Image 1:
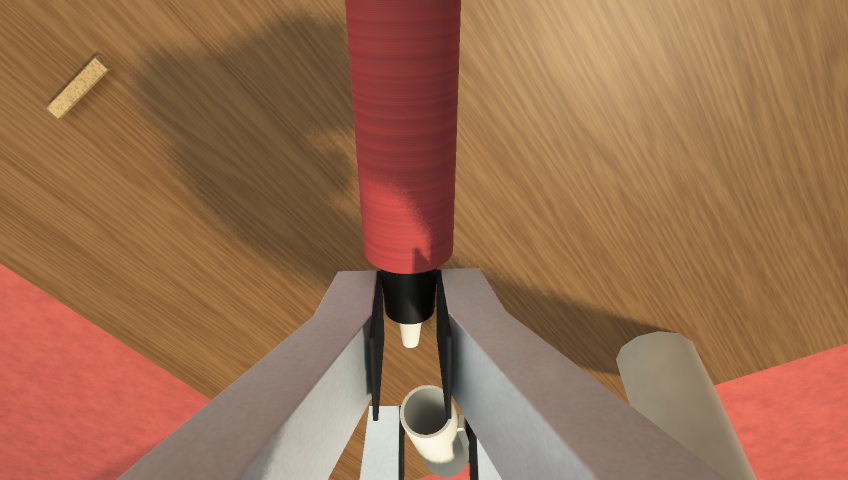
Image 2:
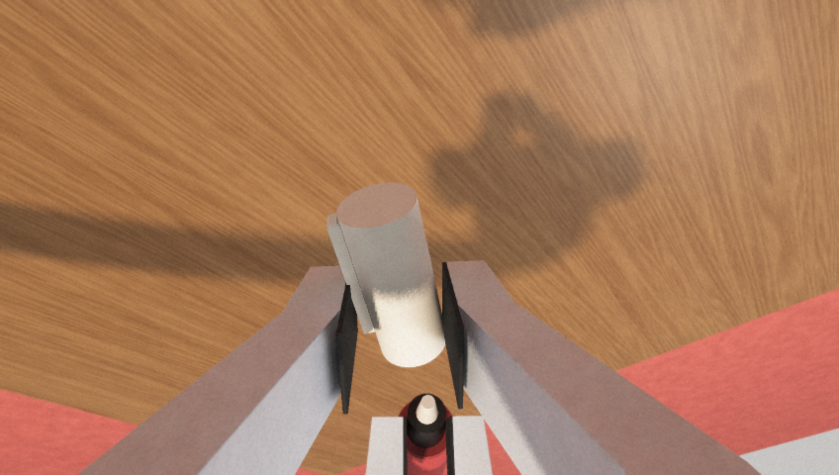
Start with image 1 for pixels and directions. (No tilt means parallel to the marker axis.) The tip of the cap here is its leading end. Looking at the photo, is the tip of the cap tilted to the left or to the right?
To the left.

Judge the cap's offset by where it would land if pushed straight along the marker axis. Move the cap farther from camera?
No

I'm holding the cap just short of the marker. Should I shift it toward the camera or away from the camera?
I should shift it toward the camera.

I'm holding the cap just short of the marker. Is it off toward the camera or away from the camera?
It's off away from the camera.

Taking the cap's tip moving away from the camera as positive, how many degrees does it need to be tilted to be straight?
19°

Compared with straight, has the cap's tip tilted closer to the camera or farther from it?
Closer to the camera.

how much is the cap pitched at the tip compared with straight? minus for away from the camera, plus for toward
+19°

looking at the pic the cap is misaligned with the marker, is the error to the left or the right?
to the right
